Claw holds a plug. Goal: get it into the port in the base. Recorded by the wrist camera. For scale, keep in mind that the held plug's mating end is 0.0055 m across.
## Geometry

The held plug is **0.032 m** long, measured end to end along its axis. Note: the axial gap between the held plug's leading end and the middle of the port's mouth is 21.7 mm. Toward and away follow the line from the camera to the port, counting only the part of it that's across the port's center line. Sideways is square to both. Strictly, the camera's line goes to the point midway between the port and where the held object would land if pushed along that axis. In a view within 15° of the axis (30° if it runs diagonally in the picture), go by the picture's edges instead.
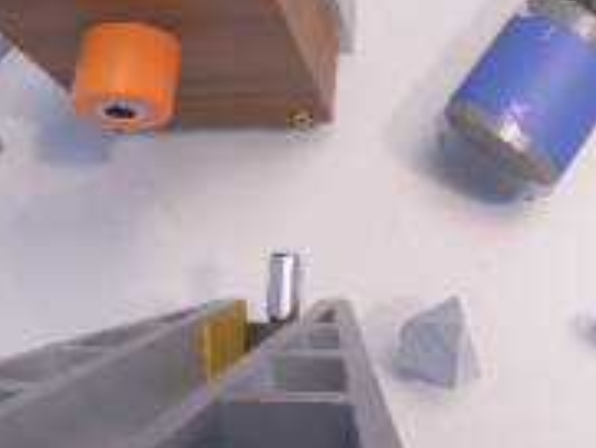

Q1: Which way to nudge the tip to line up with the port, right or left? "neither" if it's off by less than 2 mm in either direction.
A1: Left
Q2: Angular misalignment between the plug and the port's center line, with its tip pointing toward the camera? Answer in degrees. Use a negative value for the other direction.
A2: 7
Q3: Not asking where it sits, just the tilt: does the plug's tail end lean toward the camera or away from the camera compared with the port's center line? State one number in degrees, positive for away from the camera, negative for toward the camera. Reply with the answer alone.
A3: 7
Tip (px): (286, 253)
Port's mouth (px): (120, 112)
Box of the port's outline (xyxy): [103, 105, 137, 118]
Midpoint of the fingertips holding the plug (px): (284, 341)
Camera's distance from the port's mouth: 13.0 cm
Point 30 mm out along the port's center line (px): (100, 296)
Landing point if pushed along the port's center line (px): (294, 124)
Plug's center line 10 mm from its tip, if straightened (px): (284, 315)
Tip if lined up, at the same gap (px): (105, 243)
